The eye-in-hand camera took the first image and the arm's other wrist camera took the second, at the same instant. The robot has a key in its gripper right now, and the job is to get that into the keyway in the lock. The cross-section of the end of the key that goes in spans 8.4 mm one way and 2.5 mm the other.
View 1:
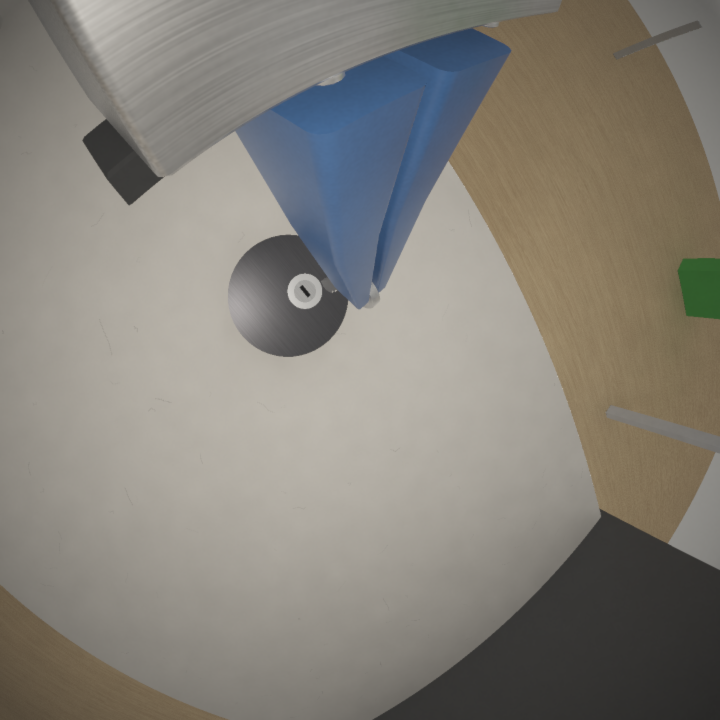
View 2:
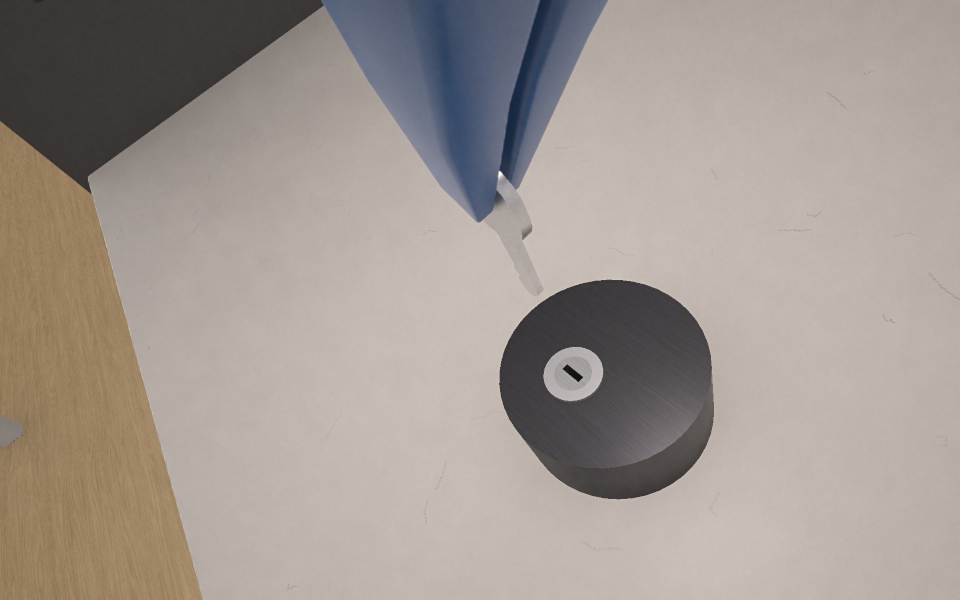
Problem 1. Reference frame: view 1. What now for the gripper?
It's lined up and straight, so push it straight in.
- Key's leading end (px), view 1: (326, 286)
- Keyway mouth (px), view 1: (305, 291)
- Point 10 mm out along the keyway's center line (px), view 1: (308, 290)
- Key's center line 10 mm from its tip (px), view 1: (332, 285)
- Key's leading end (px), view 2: (534, 291)
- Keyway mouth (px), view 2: (572, 373)
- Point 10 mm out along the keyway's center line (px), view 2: (566, 360)
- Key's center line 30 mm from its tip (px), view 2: (503, 226)
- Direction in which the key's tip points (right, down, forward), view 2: [0.34, 0.56, 0.76]
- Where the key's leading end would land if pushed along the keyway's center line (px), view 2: (572, 373)
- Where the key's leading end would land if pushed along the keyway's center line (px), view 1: (305, 291)
